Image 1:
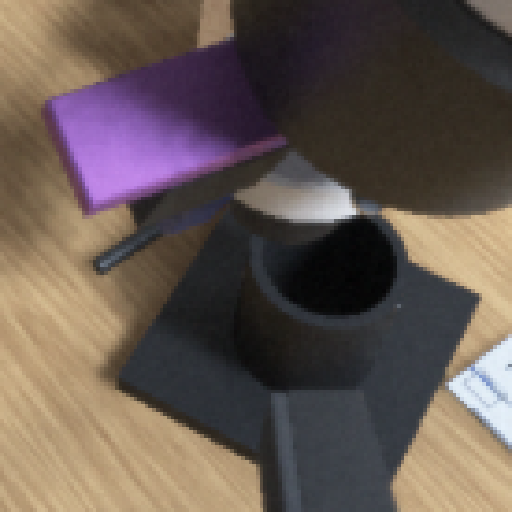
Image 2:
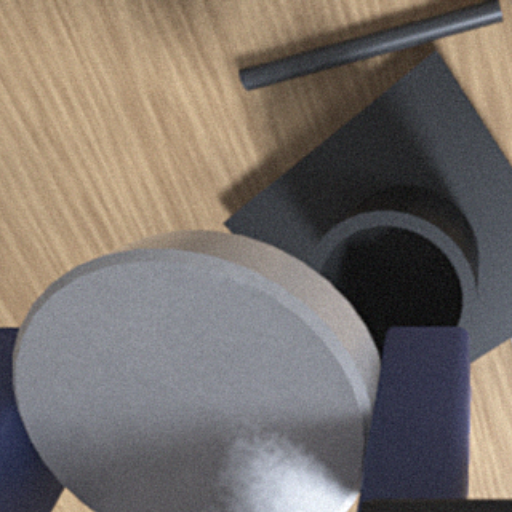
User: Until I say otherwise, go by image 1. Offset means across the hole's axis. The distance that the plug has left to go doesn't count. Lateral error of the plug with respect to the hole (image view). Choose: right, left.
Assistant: Left
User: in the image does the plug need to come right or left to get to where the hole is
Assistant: right
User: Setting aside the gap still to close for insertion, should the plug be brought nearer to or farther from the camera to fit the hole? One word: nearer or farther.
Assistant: farther
